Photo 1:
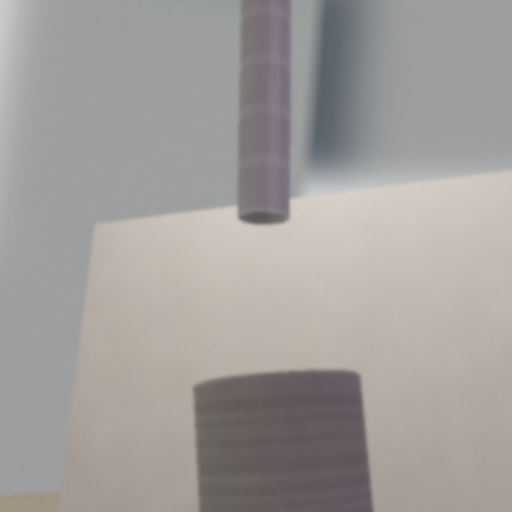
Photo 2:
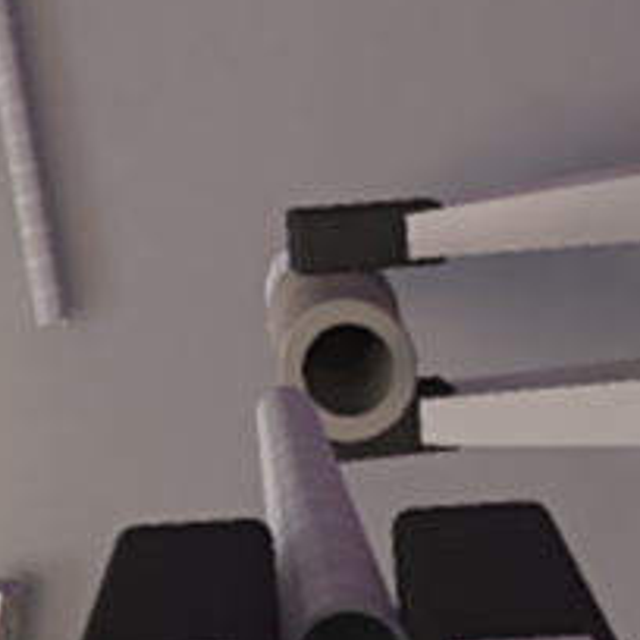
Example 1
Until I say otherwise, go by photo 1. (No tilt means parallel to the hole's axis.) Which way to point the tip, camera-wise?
Toward the camera.

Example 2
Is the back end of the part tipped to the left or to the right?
right

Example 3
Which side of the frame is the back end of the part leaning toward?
Right

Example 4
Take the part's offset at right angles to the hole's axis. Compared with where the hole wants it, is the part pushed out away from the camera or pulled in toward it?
Pushed out

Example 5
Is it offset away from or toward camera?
Away

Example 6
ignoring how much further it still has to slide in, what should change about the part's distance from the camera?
make it closer
